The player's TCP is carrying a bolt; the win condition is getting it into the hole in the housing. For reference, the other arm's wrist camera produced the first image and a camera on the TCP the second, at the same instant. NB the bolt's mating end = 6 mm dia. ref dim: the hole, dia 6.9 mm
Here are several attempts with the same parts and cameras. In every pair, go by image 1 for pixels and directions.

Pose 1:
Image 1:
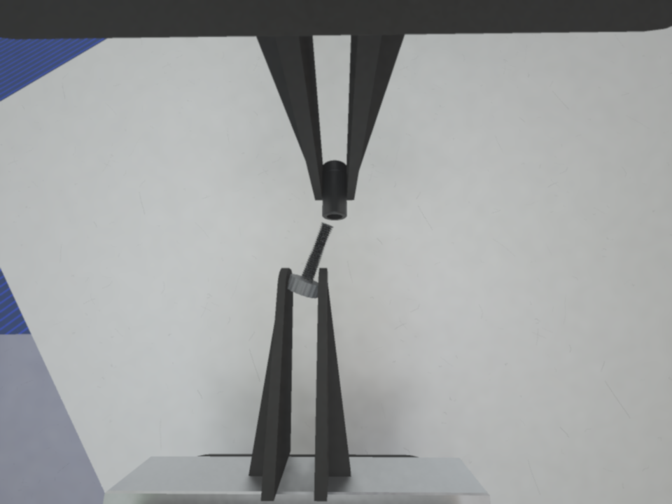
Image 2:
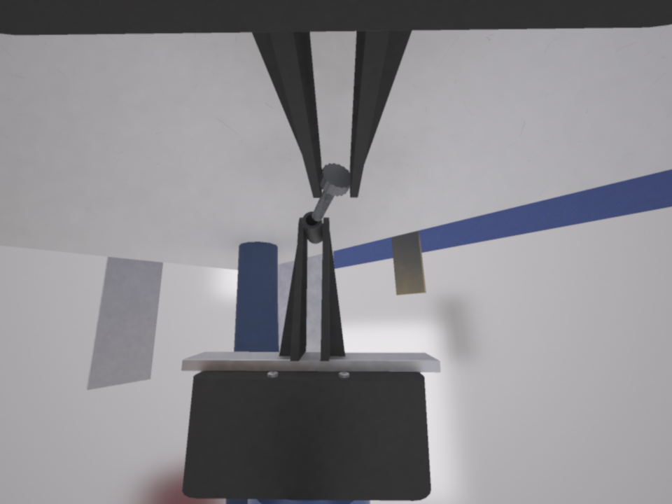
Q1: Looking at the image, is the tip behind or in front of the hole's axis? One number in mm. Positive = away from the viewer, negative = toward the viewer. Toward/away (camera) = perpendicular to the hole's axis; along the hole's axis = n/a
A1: +0.5
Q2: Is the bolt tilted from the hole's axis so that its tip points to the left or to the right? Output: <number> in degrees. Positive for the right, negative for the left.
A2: +20.7
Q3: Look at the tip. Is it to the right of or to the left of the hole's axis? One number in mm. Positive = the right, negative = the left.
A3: -3.0

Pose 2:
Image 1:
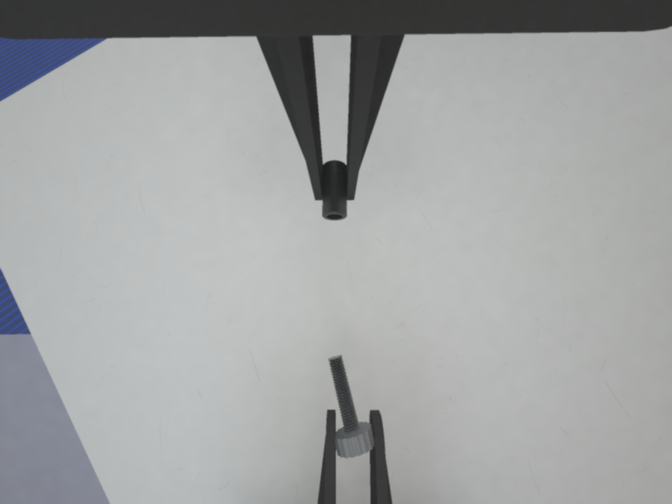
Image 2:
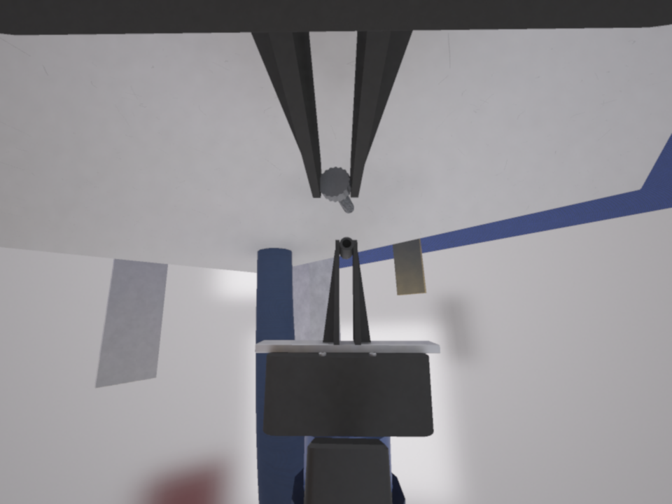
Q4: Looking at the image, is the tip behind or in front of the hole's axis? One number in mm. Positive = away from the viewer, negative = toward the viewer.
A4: -0.1
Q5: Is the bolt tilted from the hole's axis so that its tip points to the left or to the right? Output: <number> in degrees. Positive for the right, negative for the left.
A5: -14.3
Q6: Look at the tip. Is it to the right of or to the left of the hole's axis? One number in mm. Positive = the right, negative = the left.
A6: +0.1

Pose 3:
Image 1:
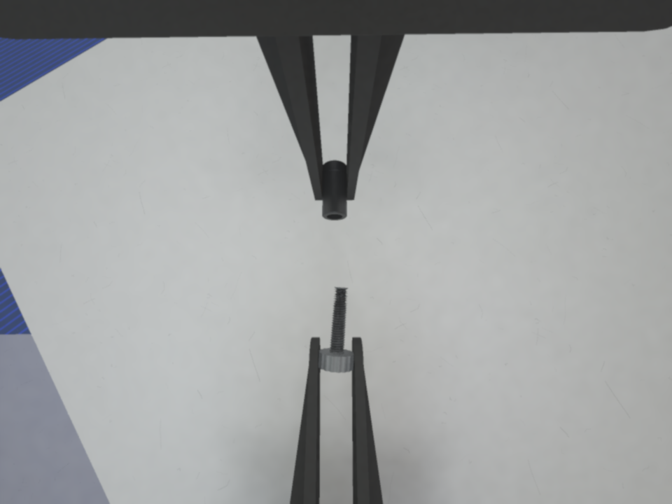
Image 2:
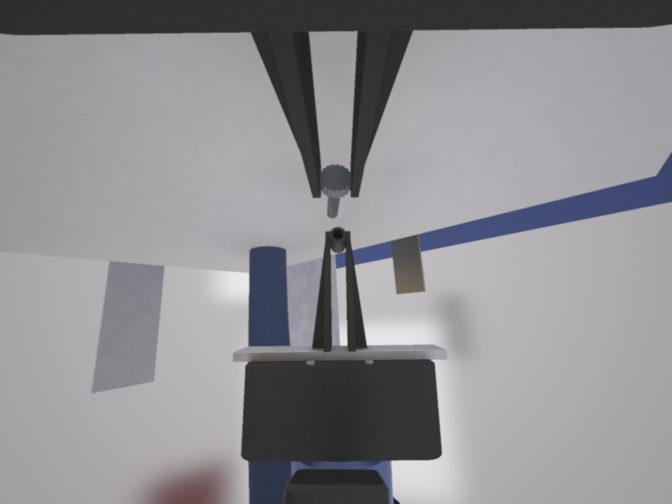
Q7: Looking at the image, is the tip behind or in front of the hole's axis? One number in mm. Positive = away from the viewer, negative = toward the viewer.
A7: -0.1
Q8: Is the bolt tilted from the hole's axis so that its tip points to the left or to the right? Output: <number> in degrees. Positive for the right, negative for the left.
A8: +4.3
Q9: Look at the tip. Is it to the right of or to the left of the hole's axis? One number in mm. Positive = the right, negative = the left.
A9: +2.7

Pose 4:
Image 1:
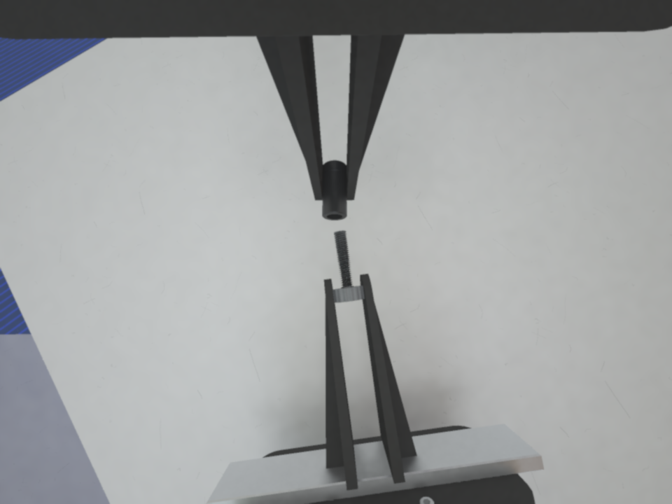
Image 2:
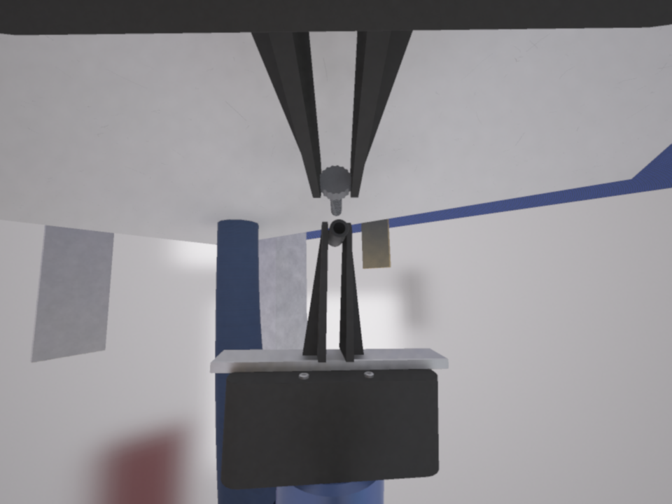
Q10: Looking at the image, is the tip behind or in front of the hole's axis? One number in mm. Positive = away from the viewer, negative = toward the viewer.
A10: +8.0
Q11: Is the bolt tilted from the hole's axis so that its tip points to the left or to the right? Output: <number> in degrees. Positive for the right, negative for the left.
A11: -7.5
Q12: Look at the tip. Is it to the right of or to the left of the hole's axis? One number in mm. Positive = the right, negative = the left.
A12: +2.3

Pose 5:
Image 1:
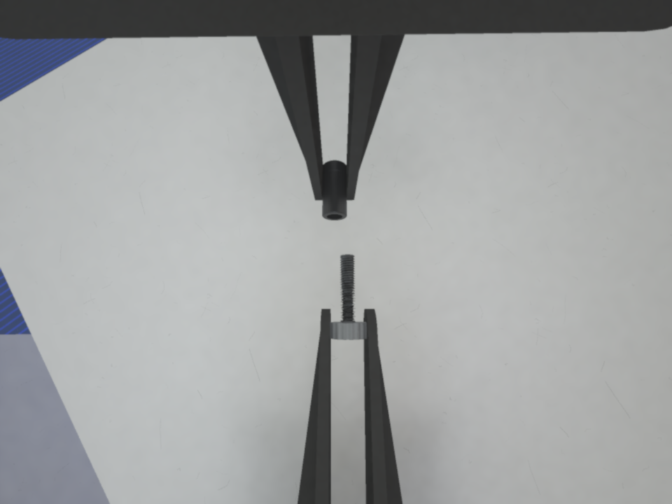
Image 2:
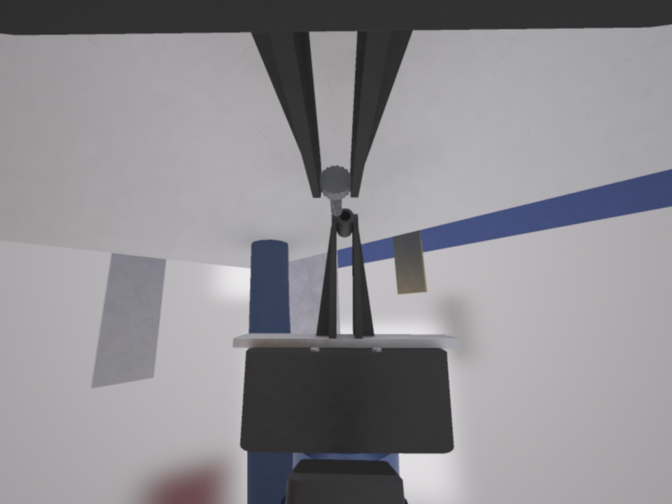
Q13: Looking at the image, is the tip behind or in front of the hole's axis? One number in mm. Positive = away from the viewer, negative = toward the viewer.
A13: -6.0
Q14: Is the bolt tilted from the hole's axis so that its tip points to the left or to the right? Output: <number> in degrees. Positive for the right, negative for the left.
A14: 0.0
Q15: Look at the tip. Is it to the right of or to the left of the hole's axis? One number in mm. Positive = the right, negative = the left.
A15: +5.2

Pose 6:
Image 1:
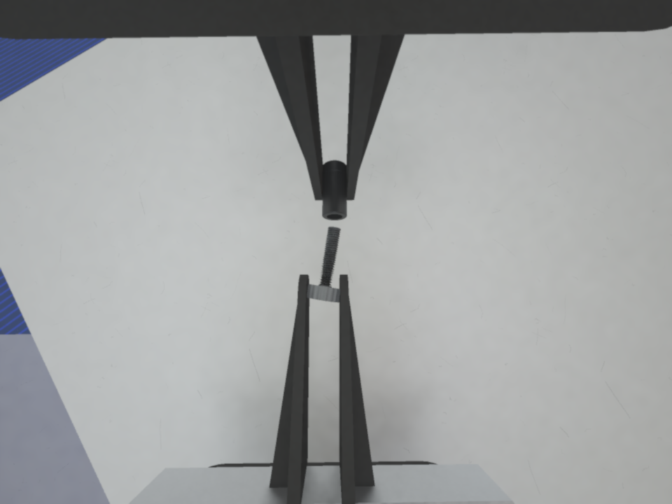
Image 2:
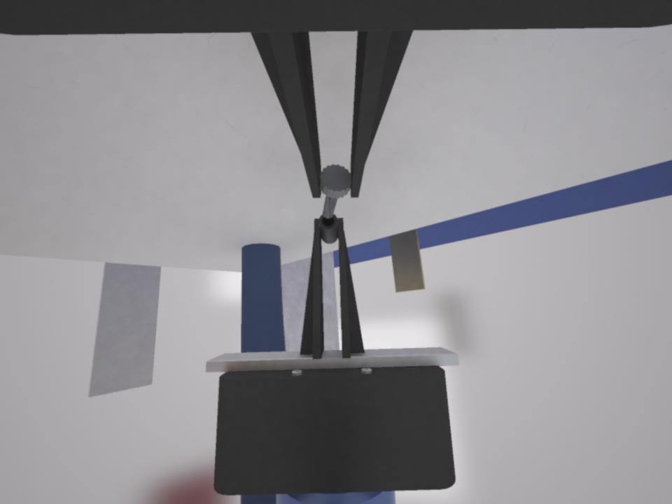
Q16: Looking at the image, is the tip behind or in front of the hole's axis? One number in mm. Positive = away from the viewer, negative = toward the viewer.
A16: +2.2
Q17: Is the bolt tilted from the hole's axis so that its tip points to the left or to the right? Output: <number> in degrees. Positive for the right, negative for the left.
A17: +9.1
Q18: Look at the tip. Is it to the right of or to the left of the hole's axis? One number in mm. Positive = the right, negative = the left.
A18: 0.0
